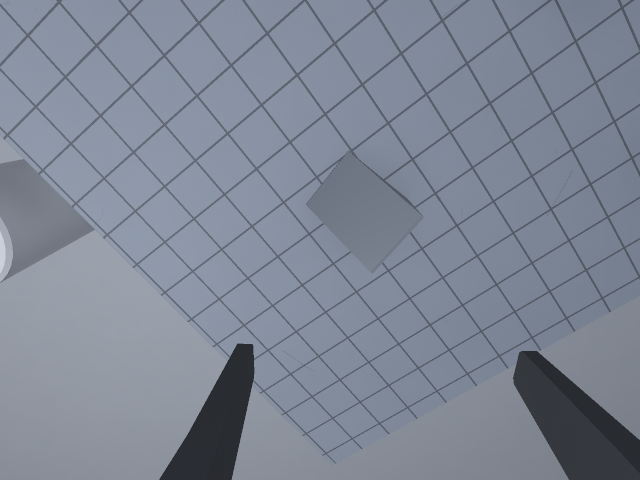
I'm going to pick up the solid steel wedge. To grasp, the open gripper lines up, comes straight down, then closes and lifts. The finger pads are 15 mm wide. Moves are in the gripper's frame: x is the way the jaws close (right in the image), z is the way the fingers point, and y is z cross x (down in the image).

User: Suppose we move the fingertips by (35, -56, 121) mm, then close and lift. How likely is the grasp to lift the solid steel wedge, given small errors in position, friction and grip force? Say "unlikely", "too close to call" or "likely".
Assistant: unlikely

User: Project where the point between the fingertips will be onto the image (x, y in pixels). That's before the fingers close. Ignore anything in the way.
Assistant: (416, 174)

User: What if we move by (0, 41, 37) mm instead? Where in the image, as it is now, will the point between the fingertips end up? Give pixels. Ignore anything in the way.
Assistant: (368, 381)

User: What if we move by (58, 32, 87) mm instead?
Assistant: (449, 318)

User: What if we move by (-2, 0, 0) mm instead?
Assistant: (381, 362)

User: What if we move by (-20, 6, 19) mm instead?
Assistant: (335, 345)
